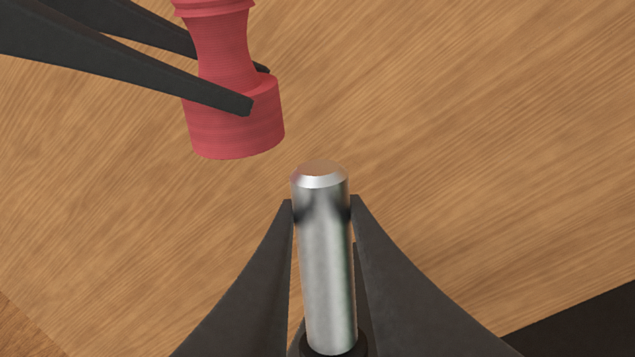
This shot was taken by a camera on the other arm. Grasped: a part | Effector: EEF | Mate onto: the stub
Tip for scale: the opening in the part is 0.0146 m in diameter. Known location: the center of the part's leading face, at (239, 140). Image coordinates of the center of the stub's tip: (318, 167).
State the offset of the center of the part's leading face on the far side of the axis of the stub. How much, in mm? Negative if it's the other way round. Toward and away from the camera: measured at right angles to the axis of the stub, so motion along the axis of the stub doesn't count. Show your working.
Leading end at (239, 140), stub at (318, 167)
Gap along the axis ≈ 2.1 mm
Pushed straight on, it lands at (240, 147)
Its miss has a component of 28.9 px away from the camera
Scale that way ≈ 1.45 px/mm
Offset = 28.9 / 1.45 = 19.9 mm
Answer: 19.9
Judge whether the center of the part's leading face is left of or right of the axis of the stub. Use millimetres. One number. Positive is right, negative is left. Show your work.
Leading end at (239, 140), stub at (318, 167)
Gap along the axis ≈ 2.1 mm
Pushed straight on, it lands at (240, 147)
Its miss has a component of 74.3 px left
Scale that way ≈ 3.93 px/mm
Offset = 74.3 / 3.93 = 18.9 mm
Answer: -18.9
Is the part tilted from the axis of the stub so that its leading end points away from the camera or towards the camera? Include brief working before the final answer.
If it were straight, the part would be seen about 71° from end-on
It's seen about 68° from end-on
Its tail end leans 71 - 68 = 3° towards the camera, so its leading end points away from the camera
Answer: Away
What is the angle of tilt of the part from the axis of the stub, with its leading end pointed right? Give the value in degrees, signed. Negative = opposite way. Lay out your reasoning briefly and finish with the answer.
Leading end at (239, 140)
30 mm back along its center line: (218, 26)
If it were straight, that would be at (221, 25)
The difference has a component of 3.2 px left
At about 4.15 px/mm, that's 3.2 / 4.15 = 0.8 mm
Its tail end leans asin(0.8 / 30) = 2° that way, so its leading end points right
Answer: 2
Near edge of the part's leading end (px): (238, 159)
